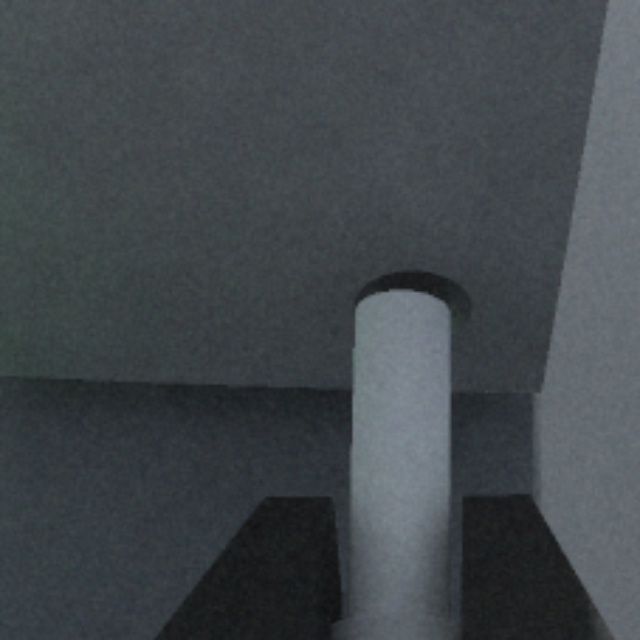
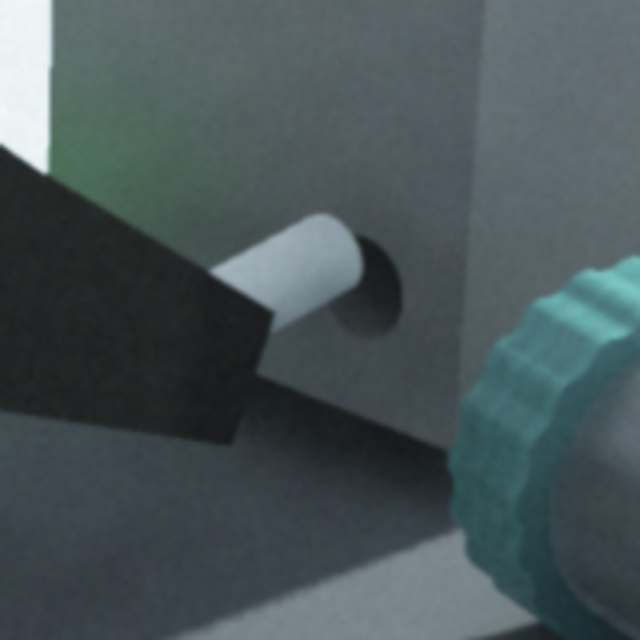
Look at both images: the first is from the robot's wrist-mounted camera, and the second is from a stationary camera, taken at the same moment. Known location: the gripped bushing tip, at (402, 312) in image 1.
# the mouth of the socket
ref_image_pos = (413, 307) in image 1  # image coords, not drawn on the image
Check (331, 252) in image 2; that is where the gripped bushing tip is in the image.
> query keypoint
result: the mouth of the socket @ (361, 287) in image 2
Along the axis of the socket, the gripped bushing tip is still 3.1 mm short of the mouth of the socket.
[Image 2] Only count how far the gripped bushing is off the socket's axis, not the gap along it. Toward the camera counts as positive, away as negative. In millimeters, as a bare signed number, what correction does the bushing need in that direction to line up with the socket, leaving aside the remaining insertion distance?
-1.0
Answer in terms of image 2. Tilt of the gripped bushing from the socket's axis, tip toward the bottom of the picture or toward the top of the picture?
Up
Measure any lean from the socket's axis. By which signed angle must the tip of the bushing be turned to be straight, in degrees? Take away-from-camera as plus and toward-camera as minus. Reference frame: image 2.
+5°
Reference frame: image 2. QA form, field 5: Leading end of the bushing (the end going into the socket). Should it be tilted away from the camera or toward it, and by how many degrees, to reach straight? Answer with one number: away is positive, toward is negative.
5°
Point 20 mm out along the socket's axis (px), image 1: (410, 548)
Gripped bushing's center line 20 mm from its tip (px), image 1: (399, 585)
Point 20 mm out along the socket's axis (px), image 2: (186, 344)
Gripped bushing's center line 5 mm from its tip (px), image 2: (288, 275)
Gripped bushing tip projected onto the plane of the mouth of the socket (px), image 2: (356, 244)
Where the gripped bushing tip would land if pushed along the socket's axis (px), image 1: (403, 278)
